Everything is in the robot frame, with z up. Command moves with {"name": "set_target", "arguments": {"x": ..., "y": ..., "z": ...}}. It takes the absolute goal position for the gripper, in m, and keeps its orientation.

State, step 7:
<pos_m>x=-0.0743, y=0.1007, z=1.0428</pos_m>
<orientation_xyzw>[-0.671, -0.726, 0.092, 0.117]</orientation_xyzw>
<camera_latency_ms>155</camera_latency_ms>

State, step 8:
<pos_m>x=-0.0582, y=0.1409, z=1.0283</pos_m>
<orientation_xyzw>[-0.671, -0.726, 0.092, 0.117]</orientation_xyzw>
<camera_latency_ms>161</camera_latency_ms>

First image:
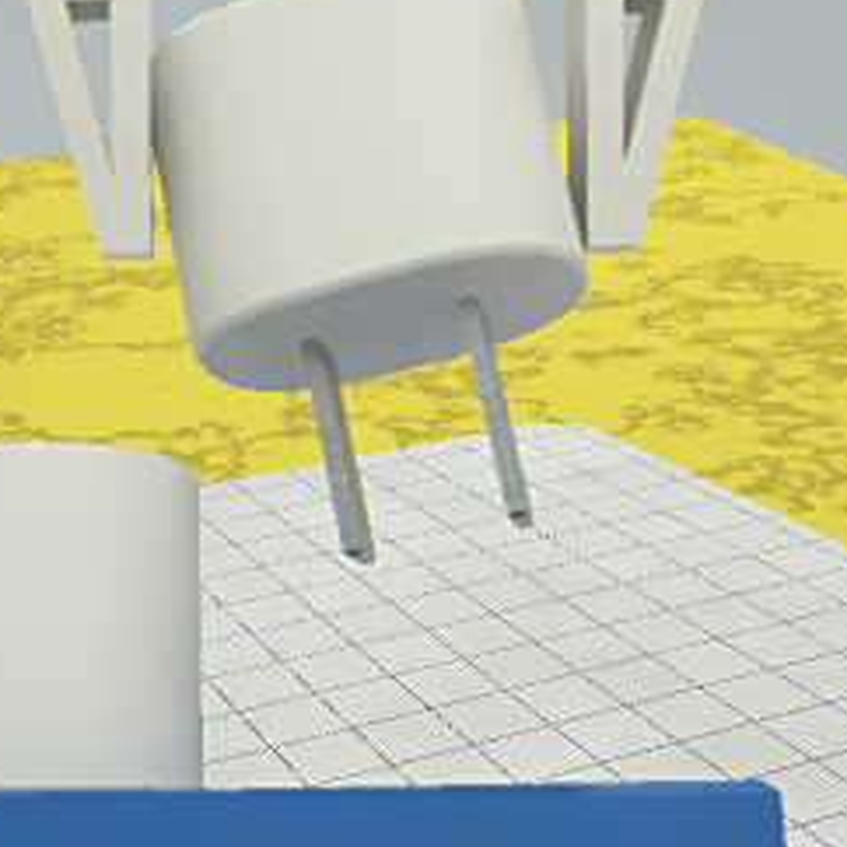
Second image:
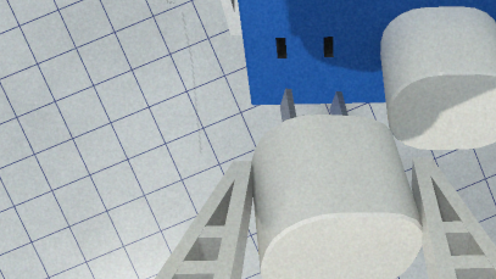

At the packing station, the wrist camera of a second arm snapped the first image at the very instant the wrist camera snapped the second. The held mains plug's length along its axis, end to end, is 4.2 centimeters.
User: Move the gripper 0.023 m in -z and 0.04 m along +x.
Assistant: {"name": "set_target", "arguments": {"x": -0.0182, "y": 0.1409, "z": 1.0053}}
